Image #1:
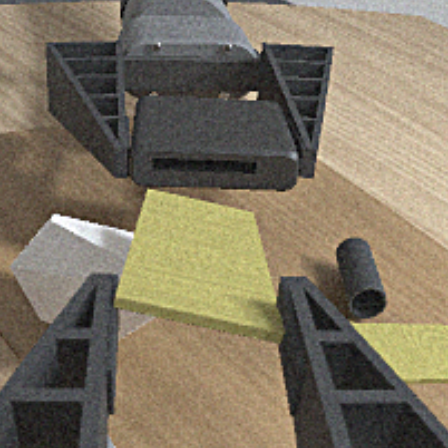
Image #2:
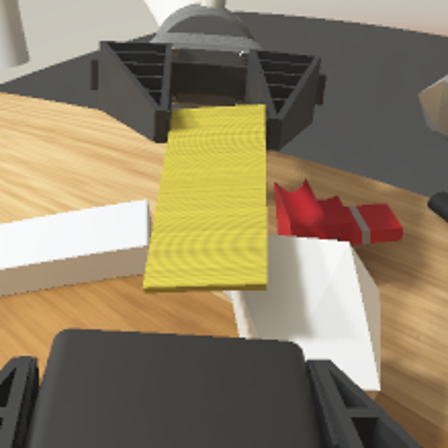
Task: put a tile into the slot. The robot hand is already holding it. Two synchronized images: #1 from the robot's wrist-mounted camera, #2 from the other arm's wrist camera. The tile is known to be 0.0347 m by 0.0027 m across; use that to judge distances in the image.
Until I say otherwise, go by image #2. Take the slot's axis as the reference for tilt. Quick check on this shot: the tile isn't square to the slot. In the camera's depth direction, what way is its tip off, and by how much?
Away from the camera, 15°
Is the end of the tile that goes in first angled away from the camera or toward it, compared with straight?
away
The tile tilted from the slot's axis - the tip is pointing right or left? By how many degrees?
Left, 4°
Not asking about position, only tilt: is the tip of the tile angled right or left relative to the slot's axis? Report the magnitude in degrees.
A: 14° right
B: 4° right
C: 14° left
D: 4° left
D
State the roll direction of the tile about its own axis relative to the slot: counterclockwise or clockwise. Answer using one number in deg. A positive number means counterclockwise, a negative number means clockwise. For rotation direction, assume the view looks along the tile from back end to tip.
-10
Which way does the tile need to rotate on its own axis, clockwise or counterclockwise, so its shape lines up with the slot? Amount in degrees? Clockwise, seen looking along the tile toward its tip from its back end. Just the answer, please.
Counterclockwise, 10°
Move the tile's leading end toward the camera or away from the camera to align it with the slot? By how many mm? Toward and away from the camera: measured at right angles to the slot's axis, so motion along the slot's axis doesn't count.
Away, 1 mm
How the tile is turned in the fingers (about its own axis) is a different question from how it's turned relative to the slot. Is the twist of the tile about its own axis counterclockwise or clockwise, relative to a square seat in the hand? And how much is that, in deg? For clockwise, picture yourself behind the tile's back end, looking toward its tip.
Clockwise, 11°
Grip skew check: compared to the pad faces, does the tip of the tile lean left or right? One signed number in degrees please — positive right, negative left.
-4
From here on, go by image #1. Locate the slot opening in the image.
[204, 165]
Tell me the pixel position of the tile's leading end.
[200, 204]
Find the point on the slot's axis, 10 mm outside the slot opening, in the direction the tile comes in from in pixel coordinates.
[205, 178]
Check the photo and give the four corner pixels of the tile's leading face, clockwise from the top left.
[148, 188], [253, 212], [251, 220], [146, 196]
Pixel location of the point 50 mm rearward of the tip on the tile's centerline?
[199, 252]
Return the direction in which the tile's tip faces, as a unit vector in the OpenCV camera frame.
[0.01, -0.40, 0.92]
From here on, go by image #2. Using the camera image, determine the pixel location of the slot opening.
[194, 353]
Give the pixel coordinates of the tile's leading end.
[204, 288]
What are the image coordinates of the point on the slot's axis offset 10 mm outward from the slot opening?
[194, 329]
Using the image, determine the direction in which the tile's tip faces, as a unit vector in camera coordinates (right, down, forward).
[-0.08, 0.82, -0.56]
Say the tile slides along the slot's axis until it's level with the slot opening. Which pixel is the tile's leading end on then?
[205, 351]
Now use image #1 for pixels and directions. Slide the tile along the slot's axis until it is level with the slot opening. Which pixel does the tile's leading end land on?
[197, 163]
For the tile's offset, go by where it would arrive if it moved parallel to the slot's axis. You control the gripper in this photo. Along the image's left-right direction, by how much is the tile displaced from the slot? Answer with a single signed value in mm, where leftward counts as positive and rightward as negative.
+2 mm
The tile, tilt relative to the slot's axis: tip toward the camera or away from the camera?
Away
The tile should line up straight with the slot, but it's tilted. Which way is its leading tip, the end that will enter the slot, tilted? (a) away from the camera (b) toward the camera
a
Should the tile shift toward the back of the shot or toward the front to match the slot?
Toward the back
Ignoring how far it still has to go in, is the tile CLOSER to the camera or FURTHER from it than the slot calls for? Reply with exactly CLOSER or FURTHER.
CLOSER
